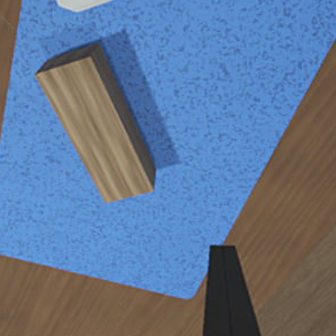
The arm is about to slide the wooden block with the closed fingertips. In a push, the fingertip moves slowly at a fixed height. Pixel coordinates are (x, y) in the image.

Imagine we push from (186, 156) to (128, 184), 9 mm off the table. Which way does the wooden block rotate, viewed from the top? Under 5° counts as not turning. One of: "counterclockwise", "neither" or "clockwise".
clockwise
